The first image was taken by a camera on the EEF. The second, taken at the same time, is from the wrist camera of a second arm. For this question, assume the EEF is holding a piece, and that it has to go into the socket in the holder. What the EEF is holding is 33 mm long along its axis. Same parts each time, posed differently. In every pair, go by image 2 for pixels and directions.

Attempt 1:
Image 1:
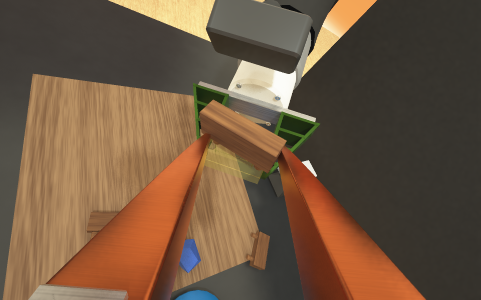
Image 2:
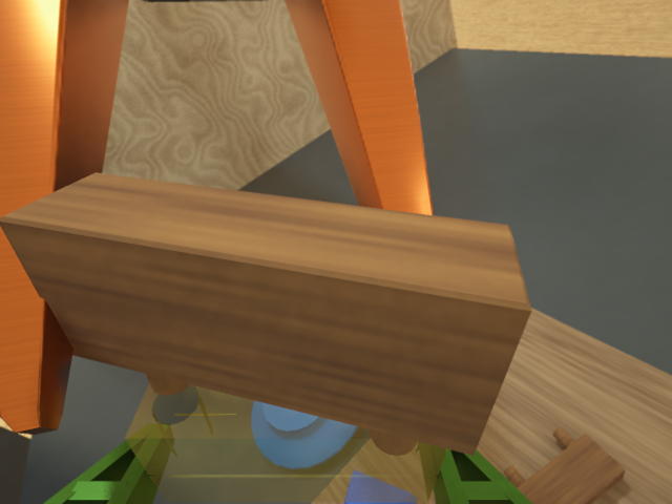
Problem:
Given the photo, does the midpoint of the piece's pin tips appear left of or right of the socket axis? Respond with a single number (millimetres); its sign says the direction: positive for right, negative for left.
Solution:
-2.3
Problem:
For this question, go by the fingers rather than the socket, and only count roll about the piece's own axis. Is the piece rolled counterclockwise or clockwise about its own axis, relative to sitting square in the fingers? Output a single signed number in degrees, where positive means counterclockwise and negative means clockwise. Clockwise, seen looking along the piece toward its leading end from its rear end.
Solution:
-29
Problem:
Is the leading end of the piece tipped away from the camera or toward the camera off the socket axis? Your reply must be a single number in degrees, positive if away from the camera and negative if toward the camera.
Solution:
-3
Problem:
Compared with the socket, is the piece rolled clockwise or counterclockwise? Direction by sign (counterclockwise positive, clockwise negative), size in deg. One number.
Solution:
-15
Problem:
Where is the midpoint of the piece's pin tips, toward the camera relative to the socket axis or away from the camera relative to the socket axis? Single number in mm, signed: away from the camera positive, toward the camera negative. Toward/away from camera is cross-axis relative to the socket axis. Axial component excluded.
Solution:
-0.1
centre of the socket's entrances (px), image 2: (291, 402)

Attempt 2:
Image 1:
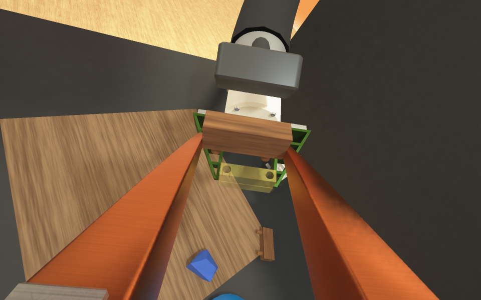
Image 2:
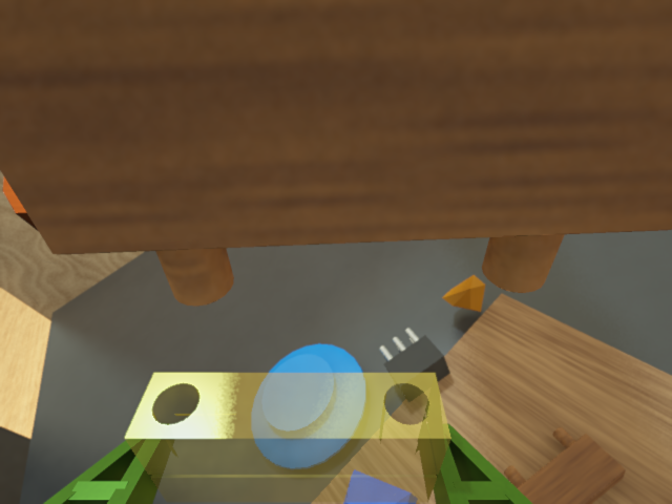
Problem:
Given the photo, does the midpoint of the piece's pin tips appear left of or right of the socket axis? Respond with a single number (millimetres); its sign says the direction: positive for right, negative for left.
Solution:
9.6
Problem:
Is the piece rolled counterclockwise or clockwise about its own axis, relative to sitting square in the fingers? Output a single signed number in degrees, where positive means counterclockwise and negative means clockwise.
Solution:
0
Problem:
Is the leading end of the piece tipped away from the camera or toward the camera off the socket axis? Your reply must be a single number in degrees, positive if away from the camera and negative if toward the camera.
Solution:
1
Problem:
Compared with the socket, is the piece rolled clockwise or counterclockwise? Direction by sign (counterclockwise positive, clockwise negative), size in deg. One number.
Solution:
1
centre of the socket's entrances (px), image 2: (291, 402)

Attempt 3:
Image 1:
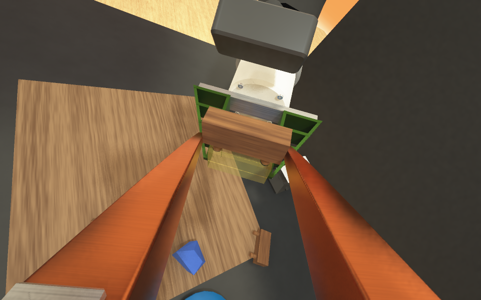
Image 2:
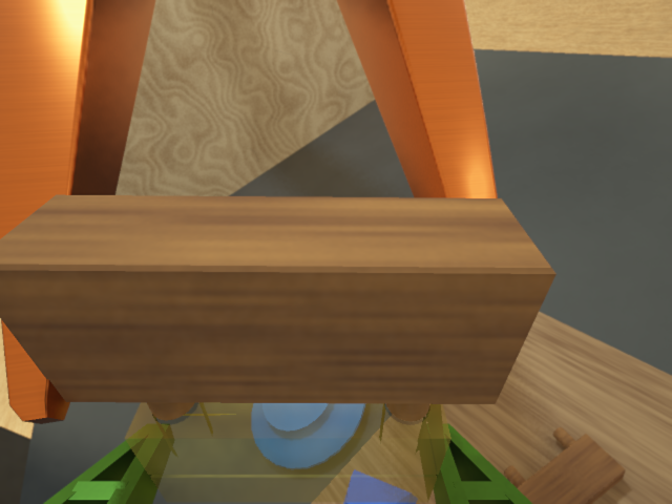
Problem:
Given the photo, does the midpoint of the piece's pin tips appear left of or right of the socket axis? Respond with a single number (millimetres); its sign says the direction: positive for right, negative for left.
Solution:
0.0
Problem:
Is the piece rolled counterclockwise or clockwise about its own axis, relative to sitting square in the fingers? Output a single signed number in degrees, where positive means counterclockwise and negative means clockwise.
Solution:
-11
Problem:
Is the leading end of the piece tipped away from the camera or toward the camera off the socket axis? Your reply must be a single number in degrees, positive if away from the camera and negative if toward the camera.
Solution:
0
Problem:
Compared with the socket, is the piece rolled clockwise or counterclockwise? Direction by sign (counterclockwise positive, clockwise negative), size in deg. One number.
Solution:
0
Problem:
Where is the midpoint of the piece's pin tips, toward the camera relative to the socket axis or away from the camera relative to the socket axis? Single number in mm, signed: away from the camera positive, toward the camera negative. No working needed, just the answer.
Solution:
0.0
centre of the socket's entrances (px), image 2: (291, 402)

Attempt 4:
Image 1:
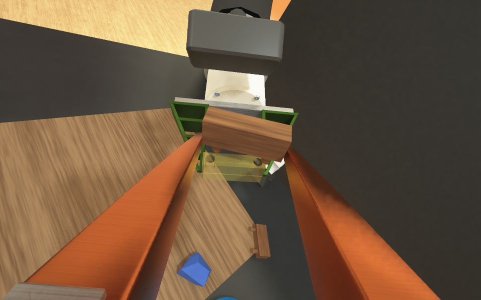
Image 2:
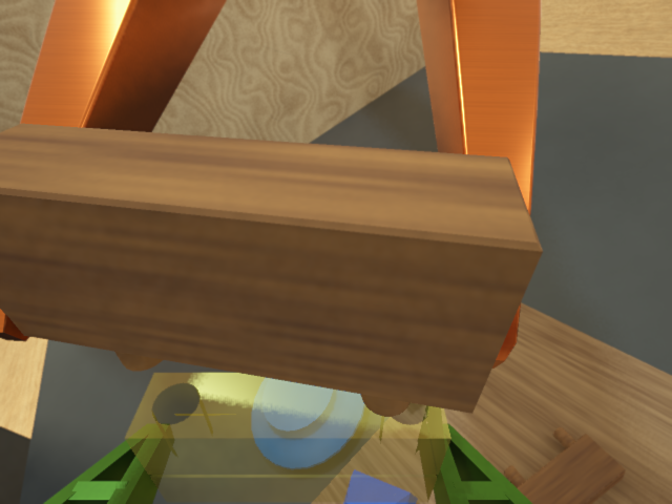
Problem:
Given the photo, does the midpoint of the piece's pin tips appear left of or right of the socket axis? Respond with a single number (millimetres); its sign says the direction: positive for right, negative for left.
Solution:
-3.8
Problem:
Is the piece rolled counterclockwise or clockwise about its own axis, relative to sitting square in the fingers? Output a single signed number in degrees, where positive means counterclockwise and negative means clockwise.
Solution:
-7
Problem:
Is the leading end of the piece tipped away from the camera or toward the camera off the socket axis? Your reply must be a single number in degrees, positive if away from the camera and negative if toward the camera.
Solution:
2
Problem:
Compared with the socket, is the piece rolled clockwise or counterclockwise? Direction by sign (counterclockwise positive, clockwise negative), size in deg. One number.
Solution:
-11
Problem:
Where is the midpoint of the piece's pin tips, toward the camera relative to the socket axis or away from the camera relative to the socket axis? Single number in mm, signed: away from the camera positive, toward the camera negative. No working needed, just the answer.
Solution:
1.1
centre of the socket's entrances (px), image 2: (291, 402)

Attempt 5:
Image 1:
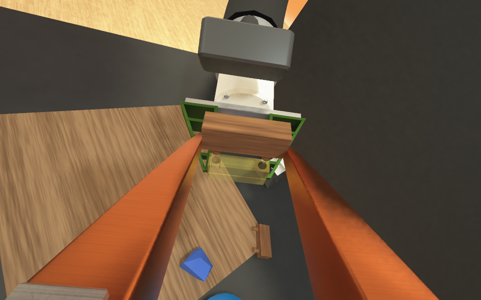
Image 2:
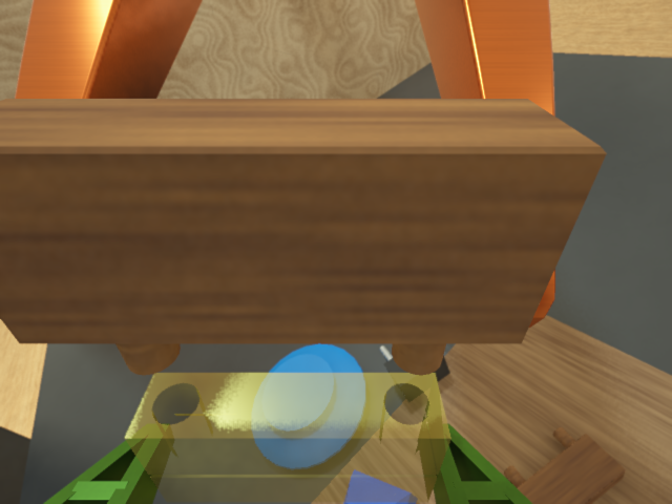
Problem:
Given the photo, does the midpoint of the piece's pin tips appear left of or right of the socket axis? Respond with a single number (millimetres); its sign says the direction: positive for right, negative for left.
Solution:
0.0
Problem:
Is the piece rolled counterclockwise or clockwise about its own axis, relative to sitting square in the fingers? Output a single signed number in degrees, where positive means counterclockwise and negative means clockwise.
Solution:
0
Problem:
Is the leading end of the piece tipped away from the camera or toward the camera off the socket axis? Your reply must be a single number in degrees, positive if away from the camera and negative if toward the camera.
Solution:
0
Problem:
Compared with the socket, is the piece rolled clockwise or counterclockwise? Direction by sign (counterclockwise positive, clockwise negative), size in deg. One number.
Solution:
0
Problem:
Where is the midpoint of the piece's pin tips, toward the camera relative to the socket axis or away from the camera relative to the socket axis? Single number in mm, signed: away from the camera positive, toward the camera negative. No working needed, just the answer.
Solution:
0.0
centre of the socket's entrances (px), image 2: (291, 402)

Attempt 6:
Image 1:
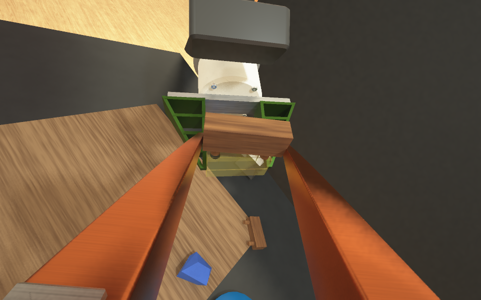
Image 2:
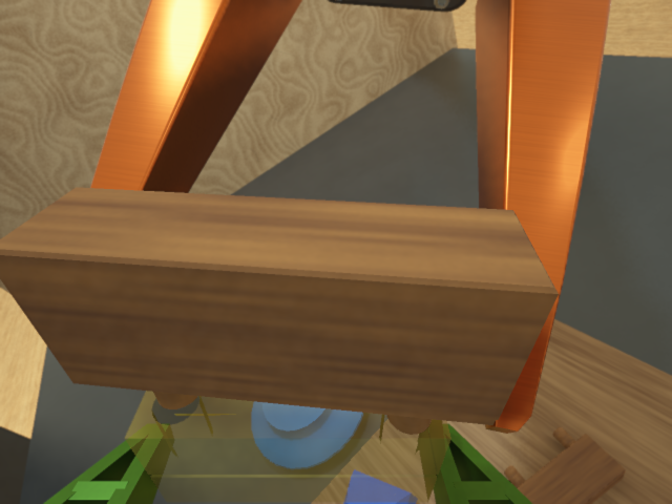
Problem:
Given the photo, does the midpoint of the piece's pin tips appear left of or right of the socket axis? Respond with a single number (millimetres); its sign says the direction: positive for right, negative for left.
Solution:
0.0
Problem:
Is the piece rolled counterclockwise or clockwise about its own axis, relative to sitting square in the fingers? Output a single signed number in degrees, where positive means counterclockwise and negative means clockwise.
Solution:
5
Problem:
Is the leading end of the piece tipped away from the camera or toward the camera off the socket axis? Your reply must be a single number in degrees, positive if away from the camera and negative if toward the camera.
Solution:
0
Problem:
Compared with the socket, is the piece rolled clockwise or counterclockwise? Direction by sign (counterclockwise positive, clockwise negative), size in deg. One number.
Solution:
-6
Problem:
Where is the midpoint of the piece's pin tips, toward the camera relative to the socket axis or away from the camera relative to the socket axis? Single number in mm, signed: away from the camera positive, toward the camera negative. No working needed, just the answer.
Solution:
-0.1
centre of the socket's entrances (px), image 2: (291, 402)
